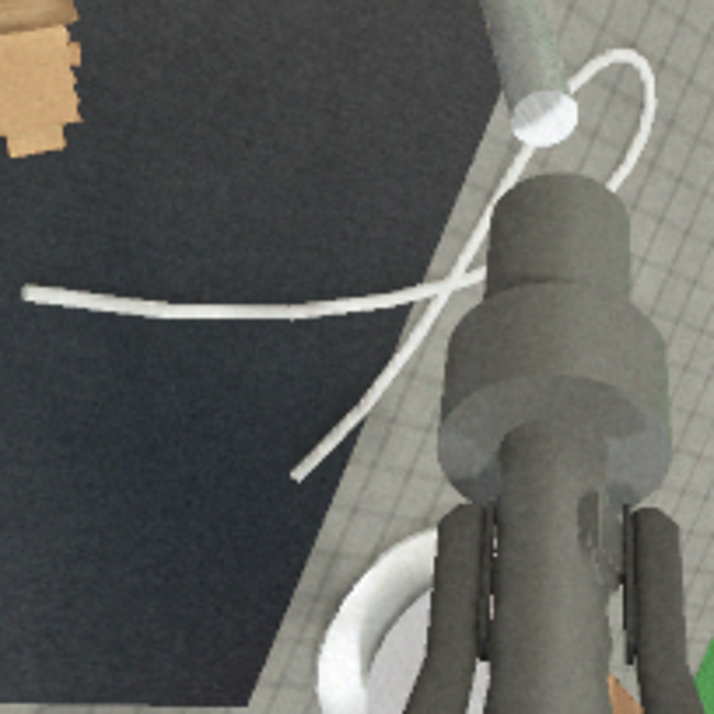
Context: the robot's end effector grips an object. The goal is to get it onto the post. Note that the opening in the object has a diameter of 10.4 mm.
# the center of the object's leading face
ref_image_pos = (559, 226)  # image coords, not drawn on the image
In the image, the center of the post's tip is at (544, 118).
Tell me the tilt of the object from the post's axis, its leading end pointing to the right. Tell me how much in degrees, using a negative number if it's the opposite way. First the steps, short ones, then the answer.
Leading end at (559, 226)
50 mm back along its center line: (552, 533)
If it were straight, that would be at (641, 528)
The difference has a component of 86.8 px to the left
At about 9.39 px/mm, that's 86.8 / 9.39 = 9.2 mm
Its back end leans asin(9.2 / 50) = 11° that way, so its leading end points to the right
=> 11
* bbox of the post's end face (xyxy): [511, 90, 577, 145]
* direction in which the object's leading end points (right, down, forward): [0.03, -0.70, 0.71]
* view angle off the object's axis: 41 deg
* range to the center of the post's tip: 19.3 cm
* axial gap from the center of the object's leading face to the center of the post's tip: 21.2 mm
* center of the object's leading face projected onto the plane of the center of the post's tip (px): (534, 131)
